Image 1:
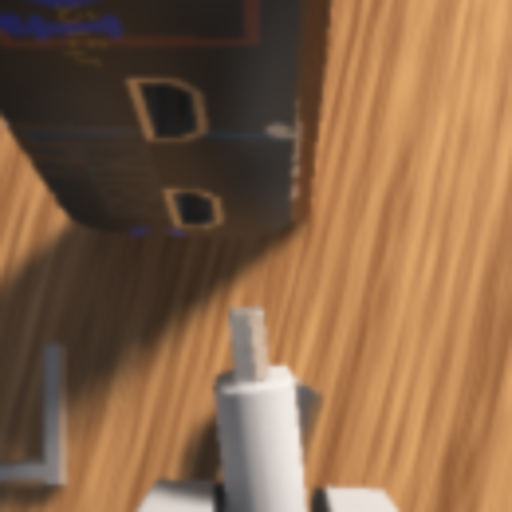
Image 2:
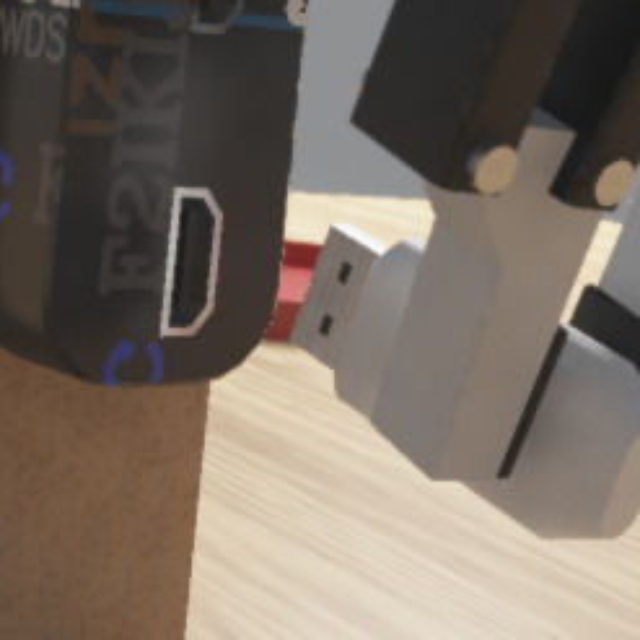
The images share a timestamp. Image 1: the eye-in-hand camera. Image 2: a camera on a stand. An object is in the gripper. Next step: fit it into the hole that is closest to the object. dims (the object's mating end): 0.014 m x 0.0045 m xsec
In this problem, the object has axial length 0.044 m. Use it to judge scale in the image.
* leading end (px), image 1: [244, 310]
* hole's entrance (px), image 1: [195, 209]
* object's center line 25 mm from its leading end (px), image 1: [264, 490]
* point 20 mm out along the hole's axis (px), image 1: [187, 352]
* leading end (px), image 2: [321, 281]
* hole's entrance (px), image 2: [192, 262]
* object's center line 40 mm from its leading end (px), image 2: [605, 463]
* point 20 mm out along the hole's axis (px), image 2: [305, 291]
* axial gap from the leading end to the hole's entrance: 13.9 mm
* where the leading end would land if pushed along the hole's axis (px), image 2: [244, 261]
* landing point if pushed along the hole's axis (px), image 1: [249, 211]

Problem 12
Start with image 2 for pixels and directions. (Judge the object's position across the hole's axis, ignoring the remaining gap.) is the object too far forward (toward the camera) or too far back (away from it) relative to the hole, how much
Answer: too far back, 7.2 mm

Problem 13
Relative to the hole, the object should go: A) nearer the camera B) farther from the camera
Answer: A

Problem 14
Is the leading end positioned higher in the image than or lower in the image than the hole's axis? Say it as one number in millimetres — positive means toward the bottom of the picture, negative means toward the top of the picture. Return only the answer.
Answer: -1.5

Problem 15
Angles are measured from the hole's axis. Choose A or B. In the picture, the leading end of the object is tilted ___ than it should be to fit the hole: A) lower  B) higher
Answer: B

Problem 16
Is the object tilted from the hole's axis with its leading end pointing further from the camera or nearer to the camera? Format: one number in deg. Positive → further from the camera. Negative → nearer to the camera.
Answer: -12

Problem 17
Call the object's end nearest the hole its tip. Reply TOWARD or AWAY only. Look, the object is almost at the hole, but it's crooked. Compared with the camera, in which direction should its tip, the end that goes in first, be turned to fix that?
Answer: AWAY

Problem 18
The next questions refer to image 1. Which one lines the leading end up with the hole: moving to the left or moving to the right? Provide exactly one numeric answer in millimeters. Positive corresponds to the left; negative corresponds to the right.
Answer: 7.3

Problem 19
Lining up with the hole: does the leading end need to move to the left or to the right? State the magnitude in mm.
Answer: left, 7.3 mm

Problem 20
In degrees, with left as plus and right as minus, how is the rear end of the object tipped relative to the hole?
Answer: -10°

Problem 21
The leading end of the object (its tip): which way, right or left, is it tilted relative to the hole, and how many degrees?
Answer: Left, 10°
